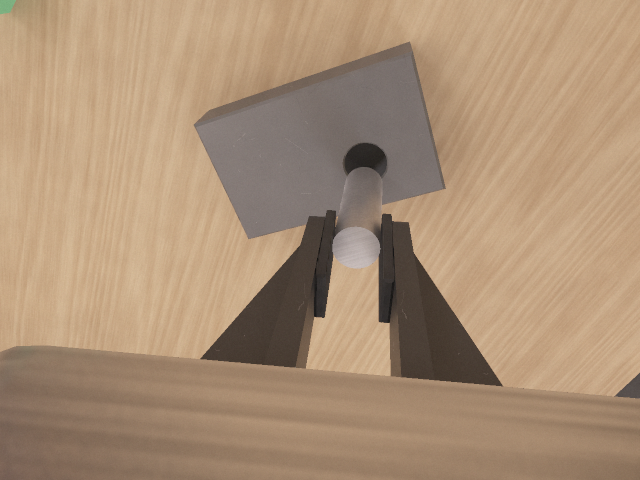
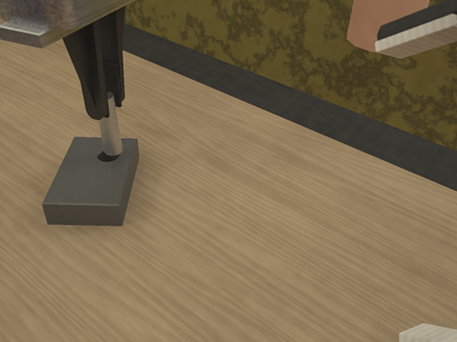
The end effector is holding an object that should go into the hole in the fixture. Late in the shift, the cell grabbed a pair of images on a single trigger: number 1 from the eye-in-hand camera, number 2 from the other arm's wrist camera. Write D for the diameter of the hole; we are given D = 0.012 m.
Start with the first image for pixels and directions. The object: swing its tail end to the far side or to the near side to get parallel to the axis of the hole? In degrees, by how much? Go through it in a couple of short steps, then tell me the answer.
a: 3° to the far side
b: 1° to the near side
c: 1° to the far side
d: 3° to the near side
If it were straight, the object would be seen about 24° from end-on
It's seen about 23° from end-on
Its tail end leans 24 - 23 = 1° to the near side, so its tip points to the far side
Answer: c
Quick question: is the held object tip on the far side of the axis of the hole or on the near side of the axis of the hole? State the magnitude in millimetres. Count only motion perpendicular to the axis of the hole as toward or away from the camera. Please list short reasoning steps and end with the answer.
The first image: tip at (363, 184), hole at (365, 164)
The second image: tip at (113, 150), hole at (108, 155)
Let g be the gap along the axis, d the offset away from the first image's camera, and s the offset to the right in the first image
s ≈ 0.0 mm
In the first image it looks 5.7 mm out along the axis: 0.38 g + 0.93 d = 5.7
In the second image it looks 2.5 mm out along the axis: 0.82 g - 0.34 d + 0.46 s = 2.5
Solving: g = 4.8 mm, d = 4.2 mm
Answer: 4.2 mm to the far side
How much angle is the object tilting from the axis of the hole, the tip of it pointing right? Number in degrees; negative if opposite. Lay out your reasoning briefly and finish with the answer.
Tip at (363, 184)
30 mm back along its center line: (357, 236)
If it were straight, that would be at (359, 240)
The difference has a component of 2.5 px left
At about 4.46 px/mm, that's 2.5 / 4.46 = 0.6 mm
Its tail end leans asin(0.6 / 30) = 1° that way, so its tip points right
Answer: 1
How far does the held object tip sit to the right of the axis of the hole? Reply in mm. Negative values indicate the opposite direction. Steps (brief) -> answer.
Tip at (363, 184), hole at (365, 164)
Gap along the axis ≈ 4.8 mm
Pushed straight in, it lands at (364, 177)
Its miss has a component of 0.2 px left
Scale that way ≈ 3.53 px/mm
Offset = 0.2 / 3.53 = 0.1 mm
Answer: -0.1
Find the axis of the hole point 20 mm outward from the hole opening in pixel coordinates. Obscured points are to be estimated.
(363, 194)
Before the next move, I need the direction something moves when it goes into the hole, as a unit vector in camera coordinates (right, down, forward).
[0.11, -0.51, 0.85]
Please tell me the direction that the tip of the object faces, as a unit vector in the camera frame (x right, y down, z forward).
[0.13, -0.48, 0.87]
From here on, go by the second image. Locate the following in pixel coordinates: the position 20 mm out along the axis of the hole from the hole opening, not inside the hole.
(104, 126)
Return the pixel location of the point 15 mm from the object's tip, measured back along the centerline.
(109, 128)
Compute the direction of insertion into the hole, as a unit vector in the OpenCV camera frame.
[-0.05, 0.79, 0.61]
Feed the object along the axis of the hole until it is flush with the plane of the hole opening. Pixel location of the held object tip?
(114, 157)
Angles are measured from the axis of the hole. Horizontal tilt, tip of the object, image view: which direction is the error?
Right
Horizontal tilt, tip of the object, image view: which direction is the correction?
Left
